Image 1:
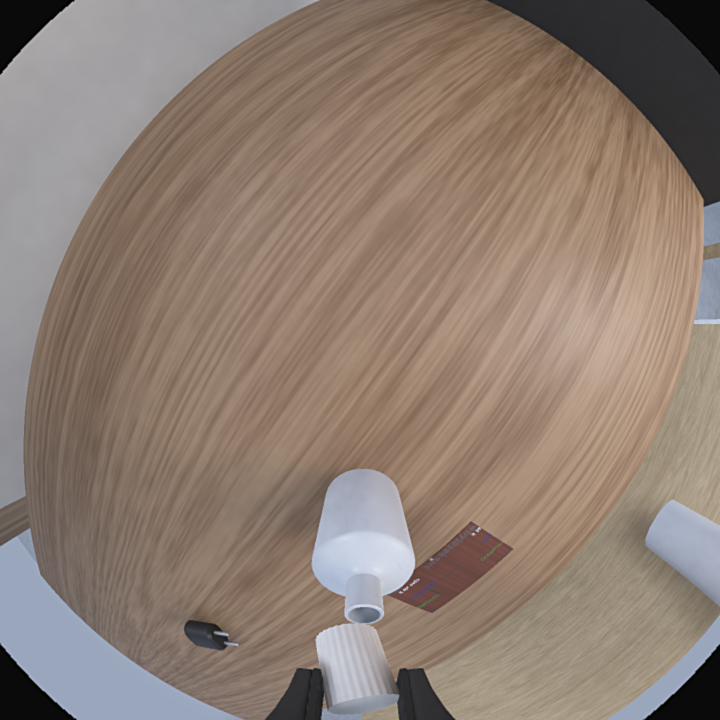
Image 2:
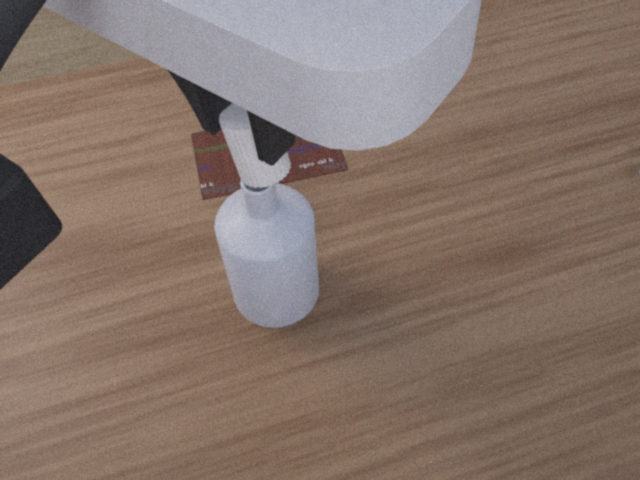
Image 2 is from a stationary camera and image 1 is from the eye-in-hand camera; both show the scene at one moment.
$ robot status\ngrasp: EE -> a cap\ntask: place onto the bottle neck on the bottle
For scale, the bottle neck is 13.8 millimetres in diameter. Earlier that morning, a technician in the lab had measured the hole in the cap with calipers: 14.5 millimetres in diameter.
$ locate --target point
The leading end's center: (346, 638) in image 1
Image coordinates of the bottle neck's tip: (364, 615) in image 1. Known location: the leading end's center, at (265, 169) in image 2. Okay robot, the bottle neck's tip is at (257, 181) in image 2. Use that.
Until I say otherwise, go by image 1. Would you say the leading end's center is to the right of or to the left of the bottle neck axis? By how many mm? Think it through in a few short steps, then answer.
Leading end at (346, 638), bottle neck at (364, 615)
Gap along the axis ≈ 10.7 mm
Pushed straight on, it lands at (347, 614)
Its miss has a component of 16.5 px to the left
Scale that way ≈ 2.89 px/mm
Offset = 16.5 / 2.89 = 5.7 mm
Answer: 5.7 mm left
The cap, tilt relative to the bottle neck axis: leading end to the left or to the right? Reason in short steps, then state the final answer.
Leading end at (346, 638)
20 mm back along its center line: (359, 687)
If it were straight, that would be at (344, 688)
The difference has a component of 15.2 px to the right
At about 3.63 px/mm, that's 15.2 / 3.63 = 4.2 mm
Its rear end leans asin(4.2 / 20) = 12° that way, so its leading end points to the left
Answer: left
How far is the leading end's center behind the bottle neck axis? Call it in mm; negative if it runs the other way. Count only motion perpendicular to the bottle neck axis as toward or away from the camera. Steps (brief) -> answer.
Image 1: leading end at (346, 638), bottle neck at (364, 615)
Image 2: leading end at (265, 169), bottle neck at (257, 181)
Let g be the gap along the axis, d the offset away from image 1's camera, and s the offset to the right in image 1
s ≈ -5.7 mm
In image 1 it looks 8.6 mm out along the axis: 0.82 g + 0.57 d + 0.02 s = 8.6
In image 2 it looks 3.7 mm across the axis (right is positive): 0.74 d - 0.67 s = 3.7
Solving: g = 10.7 mm, d = -0.2 mm
Answer: -0.2
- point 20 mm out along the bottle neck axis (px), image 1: (364, 660)
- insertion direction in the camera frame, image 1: [0.00, -0.06, 1.00]
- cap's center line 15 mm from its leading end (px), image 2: (254, 139)
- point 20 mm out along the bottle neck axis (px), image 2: (251, 146)
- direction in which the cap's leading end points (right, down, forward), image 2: [0.19, 0.67, 0.72]
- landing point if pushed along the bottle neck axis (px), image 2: (268, 188)
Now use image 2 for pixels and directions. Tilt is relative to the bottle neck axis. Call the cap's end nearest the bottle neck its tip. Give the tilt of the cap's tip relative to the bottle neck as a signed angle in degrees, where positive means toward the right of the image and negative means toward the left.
+8°
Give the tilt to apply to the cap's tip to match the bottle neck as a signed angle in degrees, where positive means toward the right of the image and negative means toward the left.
-8°
